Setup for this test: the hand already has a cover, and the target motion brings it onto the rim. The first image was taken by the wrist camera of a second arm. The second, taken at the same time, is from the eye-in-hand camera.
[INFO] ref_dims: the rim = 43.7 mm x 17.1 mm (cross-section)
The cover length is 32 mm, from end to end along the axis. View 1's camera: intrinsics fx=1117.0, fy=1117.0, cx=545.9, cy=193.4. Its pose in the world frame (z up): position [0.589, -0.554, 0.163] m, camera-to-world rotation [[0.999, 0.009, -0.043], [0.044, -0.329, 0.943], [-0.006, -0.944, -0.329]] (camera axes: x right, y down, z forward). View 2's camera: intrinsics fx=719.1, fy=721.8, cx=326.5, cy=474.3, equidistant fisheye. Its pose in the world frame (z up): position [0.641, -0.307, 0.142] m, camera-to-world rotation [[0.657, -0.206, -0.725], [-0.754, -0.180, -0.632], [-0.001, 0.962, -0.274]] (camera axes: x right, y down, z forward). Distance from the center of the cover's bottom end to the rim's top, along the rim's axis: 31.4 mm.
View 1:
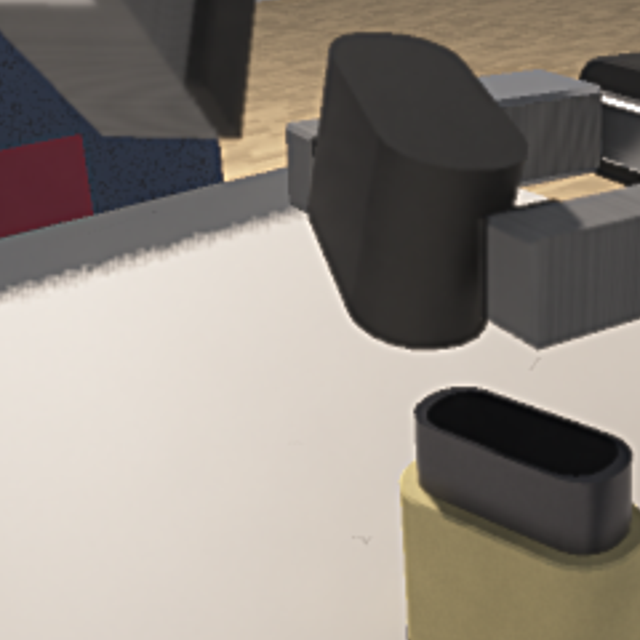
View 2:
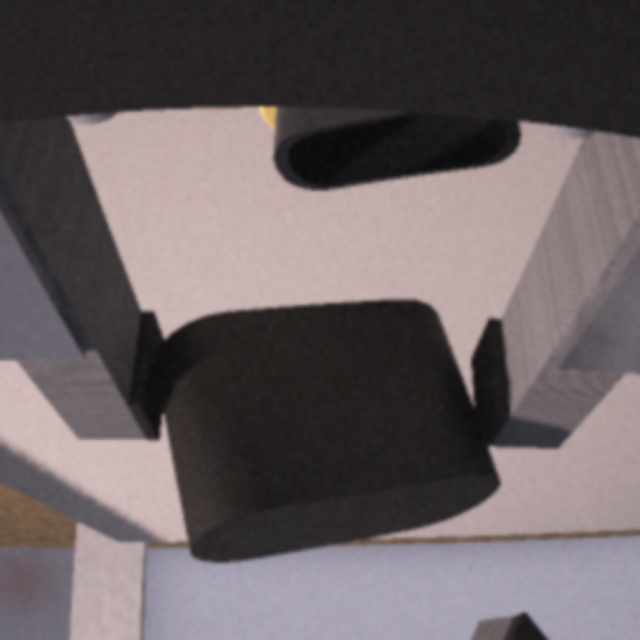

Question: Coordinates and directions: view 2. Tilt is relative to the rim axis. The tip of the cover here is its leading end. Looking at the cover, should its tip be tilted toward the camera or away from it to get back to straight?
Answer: toward
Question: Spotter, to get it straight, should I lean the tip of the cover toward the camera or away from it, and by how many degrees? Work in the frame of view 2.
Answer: Toward the camera, 4.2°
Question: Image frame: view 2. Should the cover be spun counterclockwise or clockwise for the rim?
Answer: Counterclockwise
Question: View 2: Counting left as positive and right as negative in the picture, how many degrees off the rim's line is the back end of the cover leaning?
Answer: -14.7°
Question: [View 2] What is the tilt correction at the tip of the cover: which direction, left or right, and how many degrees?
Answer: Right, 14.7°
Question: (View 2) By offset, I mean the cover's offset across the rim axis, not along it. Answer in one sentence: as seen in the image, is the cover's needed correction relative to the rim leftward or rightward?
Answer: Its needed correction is rightward.
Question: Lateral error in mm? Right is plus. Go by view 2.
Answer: -16.7 mm
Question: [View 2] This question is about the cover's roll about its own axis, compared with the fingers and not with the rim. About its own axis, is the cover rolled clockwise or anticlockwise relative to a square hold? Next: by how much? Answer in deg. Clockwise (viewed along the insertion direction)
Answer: clockwise, 12.4°
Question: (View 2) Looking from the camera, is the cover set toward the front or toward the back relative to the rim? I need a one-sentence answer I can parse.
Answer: It is set toward the back.
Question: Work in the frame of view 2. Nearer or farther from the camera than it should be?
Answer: farther
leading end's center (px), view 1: [393, 262]
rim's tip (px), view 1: [519, 431]
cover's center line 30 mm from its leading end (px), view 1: [421, 106]
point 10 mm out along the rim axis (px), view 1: [518, 381]
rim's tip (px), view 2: [396, 148]
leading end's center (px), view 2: [302, 343]
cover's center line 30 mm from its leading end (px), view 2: [348, 507]
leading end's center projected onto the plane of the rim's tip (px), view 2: [304, 197]
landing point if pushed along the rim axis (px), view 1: [402, 421]
